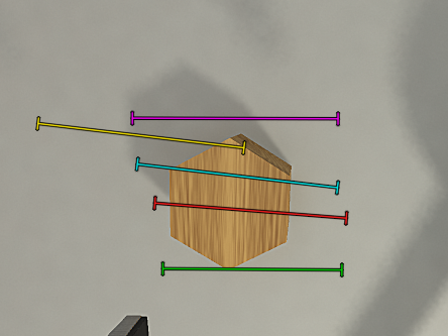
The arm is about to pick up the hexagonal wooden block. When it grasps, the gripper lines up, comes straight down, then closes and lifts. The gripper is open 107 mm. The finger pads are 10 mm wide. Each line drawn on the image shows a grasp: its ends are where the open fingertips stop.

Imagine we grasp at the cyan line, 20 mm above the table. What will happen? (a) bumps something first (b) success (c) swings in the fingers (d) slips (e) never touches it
b
